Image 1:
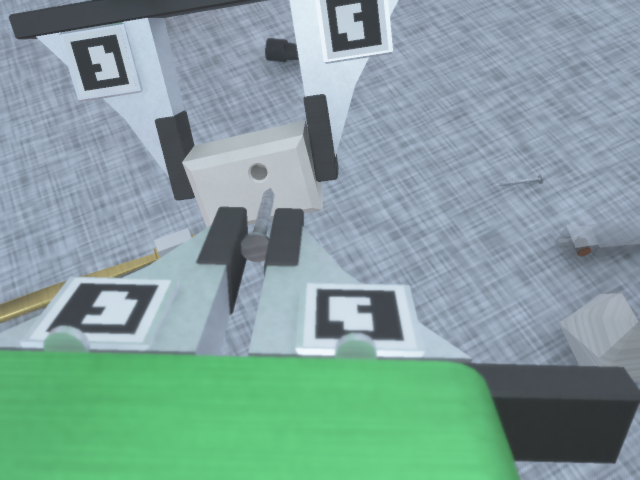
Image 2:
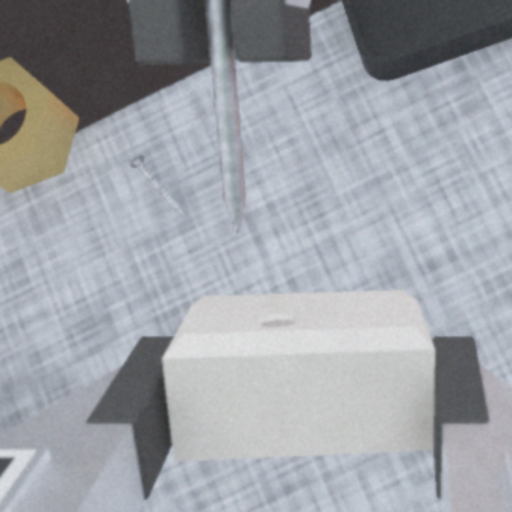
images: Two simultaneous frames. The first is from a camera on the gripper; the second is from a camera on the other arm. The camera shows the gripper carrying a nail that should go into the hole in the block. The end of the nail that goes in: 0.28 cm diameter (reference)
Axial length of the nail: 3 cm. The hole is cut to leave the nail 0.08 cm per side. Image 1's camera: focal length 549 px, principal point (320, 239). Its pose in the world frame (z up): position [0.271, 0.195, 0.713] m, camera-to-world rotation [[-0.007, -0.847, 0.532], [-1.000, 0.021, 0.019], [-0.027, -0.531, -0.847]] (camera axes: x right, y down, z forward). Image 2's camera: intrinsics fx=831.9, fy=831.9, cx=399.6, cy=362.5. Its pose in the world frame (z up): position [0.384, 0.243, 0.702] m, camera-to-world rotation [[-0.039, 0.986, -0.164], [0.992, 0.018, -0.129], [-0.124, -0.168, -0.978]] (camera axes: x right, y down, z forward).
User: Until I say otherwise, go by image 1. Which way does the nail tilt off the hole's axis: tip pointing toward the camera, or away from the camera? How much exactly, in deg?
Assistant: 0°
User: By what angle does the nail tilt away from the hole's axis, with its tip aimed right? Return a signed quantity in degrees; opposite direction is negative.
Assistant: -1
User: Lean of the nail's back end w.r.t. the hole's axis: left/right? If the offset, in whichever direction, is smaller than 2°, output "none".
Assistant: none
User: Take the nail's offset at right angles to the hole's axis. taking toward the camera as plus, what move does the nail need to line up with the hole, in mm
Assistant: -2 mm
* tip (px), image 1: (270, 188)
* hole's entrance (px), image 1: (258, 173)
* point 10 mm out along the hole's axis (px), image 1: (253, 188)
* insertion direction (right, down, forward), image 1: [0.03, -0.47, 0.88]
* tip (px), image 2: (237, 232)
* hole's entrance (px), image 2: (277, 320)
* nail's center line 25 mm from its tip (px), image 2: (218, 12)
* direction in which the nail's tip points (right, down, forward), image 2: [0.02, 0.94, 0.34]
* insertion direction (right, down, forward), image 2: [0.01, 0.94, 0.35]
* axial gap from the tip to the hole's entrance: 11 mm
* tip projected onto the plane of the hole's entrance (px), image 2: (244, 320)
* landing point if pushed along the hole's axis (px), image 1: (274, 171)
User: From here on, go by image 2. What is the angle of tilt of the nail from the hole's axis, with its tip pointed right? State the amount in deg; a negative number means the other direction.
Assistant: +1
